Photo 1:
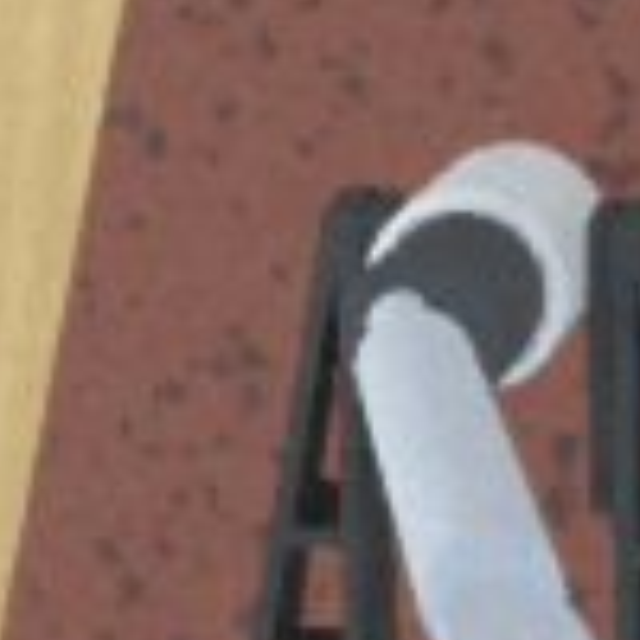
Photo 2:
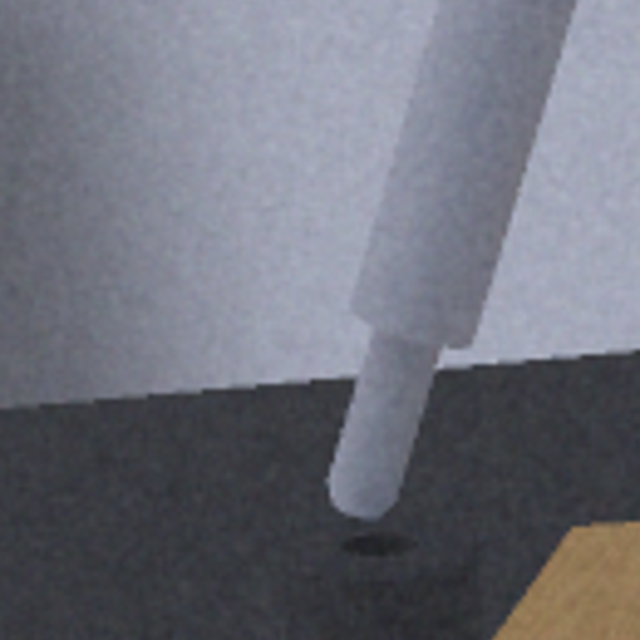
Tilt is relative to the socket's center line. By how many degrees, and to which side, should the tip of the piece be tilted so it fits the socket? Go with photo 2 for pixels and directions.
18° to the right
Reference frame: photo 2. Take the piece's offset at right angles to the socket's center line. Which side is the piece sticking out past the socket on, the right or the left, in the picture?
left
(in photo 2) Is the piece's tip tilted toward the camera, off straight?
No.
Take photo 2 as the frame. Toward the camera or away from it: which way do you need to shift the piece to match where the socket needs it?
Toward
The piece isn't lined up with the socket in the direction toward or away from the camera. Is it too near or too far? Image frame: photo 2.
Too far
